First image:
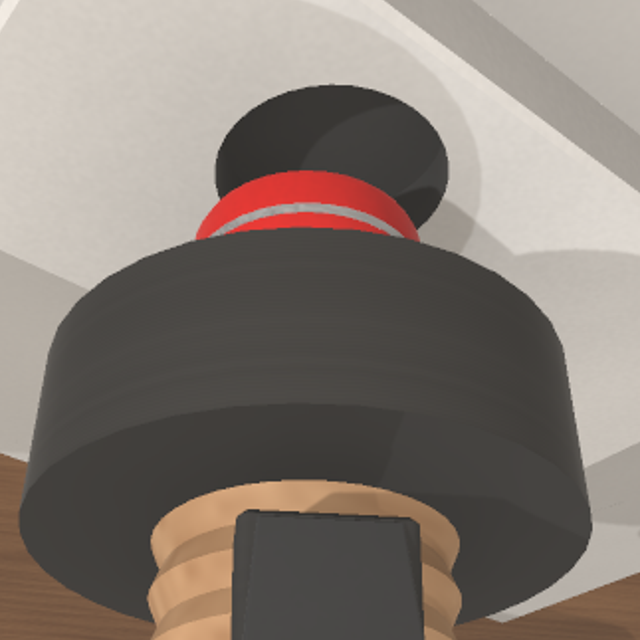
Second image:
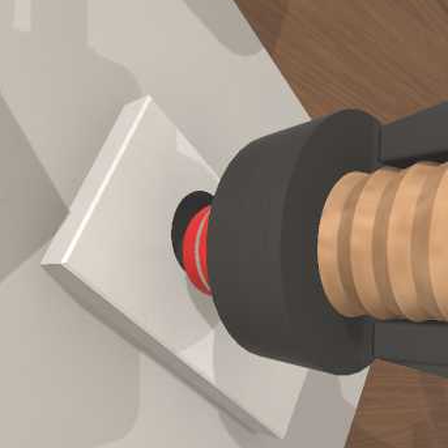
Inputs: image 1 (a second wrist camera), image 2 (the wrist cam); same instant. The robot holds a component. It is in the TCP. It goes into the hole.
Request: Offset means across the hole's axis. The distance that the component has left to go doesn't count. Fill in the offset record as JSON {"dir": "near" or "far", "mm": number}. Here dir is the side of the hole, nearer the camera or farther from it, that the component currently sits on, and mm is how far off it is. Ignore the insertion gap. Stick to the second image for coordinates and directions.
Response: {"dir": "near", "mm": 2}
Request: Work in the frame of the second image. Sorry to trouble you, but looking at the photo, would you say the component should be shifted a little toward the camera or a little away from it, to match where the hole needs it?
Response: away
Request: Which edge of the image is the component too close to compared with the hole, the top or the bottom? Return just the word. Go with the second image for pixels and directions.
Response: bottom
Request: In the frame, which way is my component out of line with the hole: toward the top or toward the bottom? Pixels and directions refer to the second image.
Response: bottom
